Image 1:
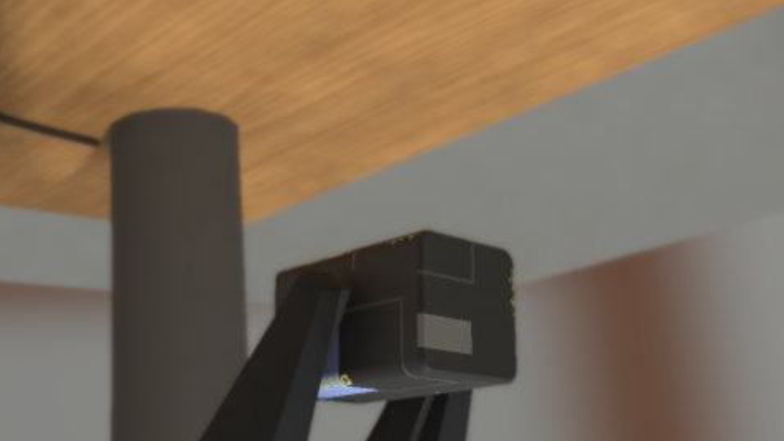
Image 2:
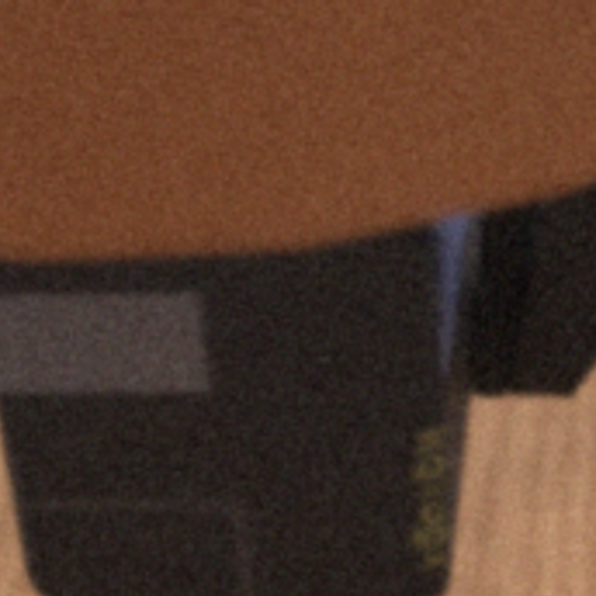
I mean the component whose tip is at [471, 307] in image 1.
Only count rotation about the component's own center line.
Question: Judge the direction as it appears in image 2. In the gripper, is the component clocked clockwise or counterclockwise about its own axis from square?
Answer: counterclockwise
